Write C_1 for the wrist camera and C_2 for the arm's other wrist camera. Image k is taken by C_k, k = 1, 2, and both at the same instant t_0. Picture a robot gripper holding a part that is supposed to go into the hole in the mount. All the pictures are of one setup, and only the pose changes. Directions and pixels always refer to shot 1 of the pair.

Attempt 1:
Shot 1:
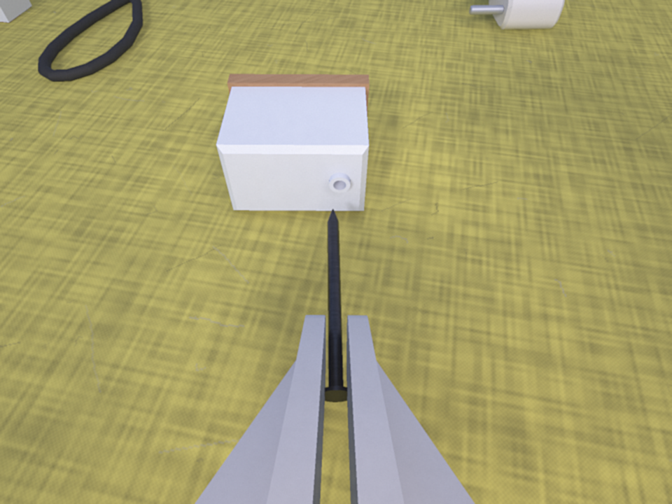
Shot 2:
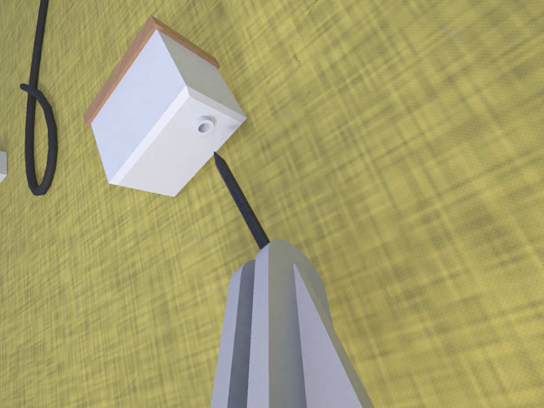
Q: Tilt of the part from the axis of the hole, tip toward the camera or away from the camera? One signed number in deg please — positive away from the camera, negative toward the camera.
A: 0
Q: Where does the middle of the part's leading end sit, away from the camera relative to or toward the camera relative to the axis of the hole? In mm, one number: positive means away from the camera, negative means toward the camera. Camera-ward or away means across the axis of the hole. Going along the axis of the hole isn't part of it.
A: 2
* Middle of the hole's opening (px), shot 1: (339, 185)

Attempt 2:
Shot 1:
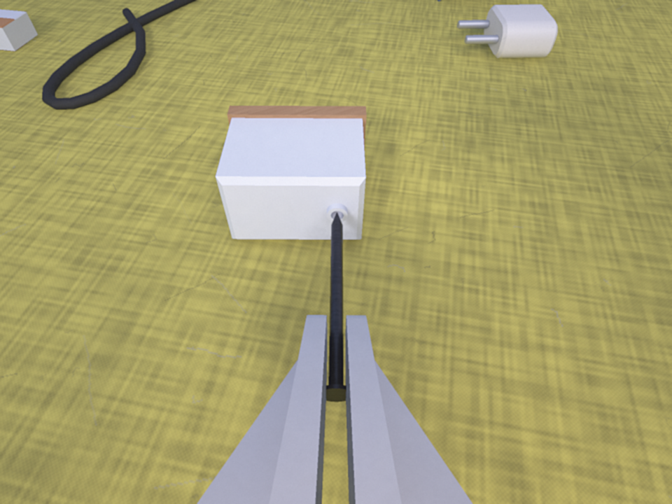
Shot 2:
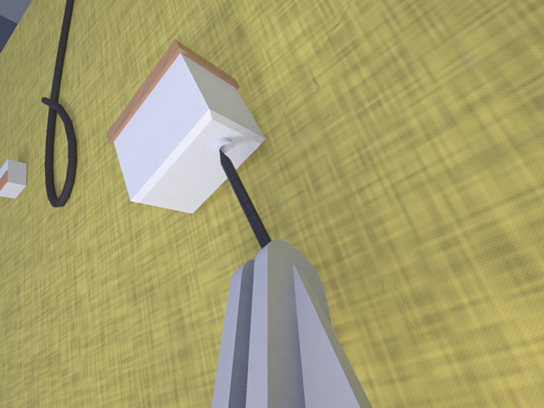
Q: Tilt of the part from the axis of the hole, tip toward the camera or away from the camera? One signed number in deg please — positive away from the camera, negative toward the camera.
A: 0
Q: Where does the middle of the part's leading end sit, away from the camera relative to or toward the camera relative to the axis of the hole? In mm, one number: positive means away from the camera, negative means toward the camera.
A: -3
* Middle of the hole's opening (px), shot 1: (337, 215)
